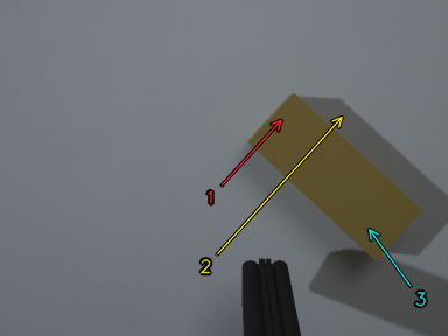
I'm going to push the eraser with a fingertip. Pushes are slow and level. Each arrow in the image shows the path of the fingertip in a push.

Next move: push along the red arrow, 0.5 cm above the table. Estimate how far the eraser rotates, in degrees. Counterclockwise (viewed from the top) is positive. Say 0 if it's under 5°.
-31
